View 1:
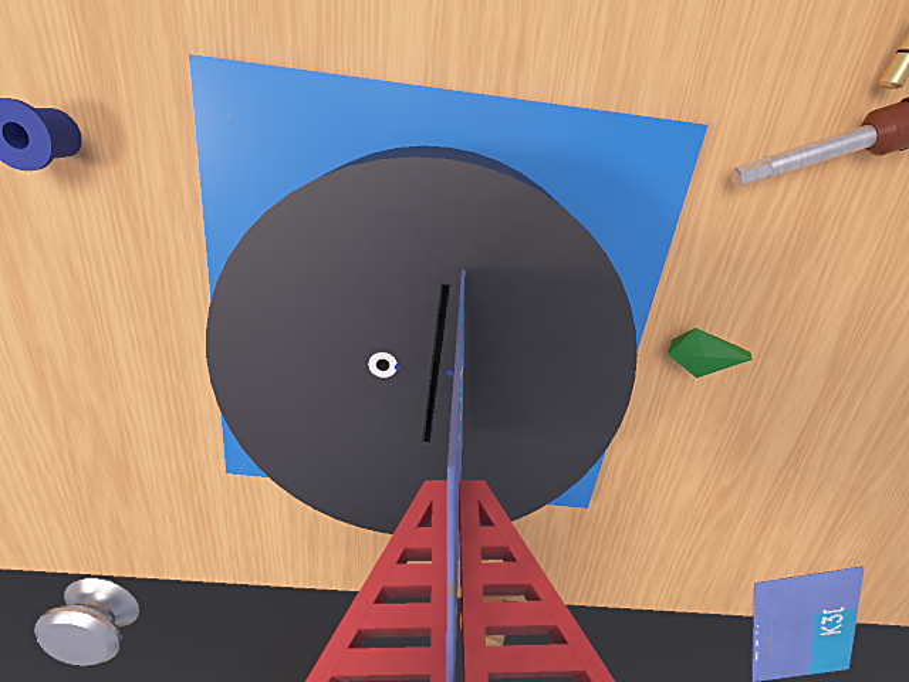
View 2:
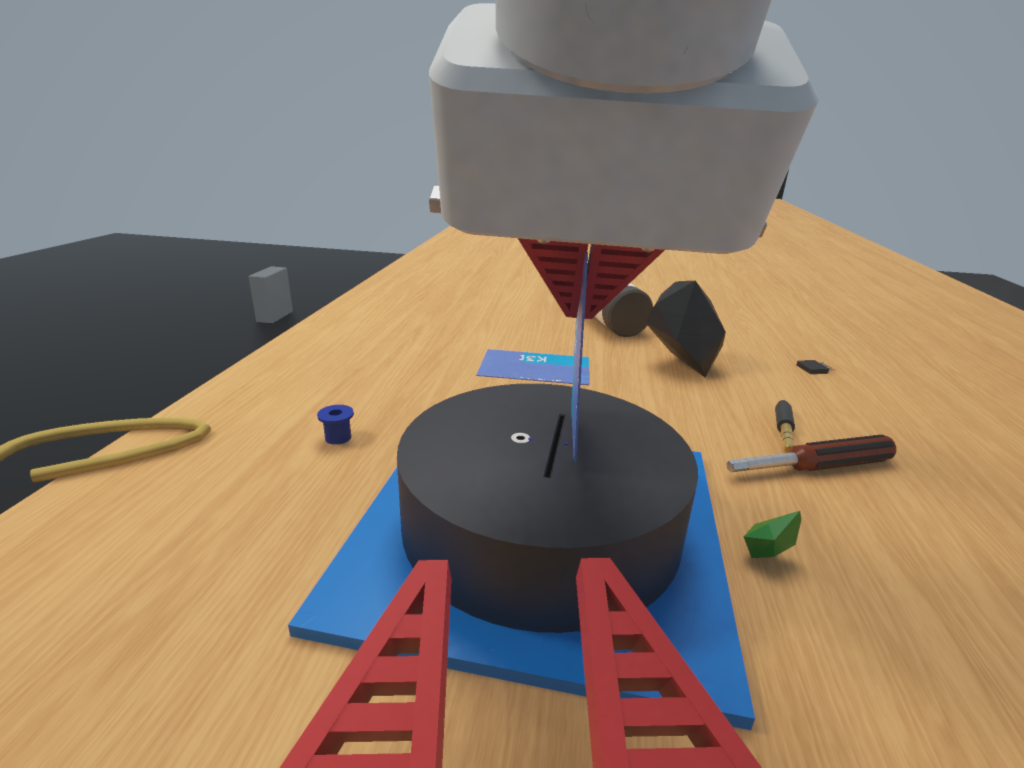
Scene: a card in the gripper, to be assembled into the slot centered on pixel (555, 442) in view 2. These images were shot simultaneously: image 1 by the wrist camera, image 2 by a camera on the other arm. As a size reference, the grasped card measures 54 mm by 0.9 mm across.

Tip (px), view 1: (462, 358)
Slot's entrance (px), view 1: (435, 370)
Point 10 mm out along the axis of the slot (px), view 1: (434, 387)
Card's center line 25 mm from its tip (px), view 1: (460, 401)
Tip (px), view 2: (573, 432)
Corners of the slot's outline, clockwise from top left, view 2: (560, 414), (564, 415), (549, 476), (545, 475)
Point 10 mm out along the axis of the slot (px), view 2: (557, 423)
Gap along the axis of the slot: 3 mm
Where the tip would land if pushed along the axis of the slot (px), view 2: (572, 437)
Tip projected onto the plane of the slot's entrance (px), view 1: (461, 354)
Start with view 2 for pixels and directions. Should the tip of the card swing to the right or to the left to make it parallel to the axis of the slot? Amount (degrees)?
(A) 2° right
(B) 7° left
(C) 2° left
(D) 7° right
C
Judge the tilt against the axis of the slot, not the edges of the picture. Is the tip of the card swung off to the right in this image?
Yes.
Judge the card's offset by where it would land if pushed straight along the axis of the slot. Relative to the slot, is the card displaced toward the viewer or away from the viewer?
Away from the viewer
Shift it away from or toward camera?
Toward
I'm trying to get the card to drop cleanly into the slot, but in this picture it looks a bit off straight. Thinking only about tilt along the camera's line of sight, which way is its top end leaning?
Away from the camera
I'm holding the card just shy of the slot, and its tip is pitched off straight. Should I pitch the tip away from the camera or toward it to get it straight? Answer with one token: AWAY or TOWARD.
AWAY
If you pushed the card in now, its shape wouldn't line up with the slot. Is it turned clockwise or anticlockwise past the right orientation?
It's turned anticlockwise past it.
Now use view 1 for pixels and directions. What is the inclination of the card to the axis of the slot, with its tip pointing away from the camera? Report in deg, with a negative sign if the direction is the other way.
3
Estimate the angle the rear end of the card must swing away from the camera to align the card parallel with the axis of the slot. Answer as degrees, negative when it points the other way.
3
